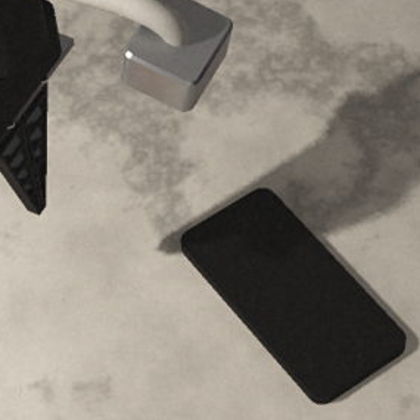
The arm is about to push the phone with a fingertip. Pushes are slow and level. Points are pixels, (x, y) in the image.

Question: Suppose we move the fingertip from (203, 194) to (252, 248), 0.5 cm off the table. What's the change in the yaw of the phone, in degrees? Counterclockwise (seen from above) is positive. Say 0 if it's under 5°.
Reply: 0
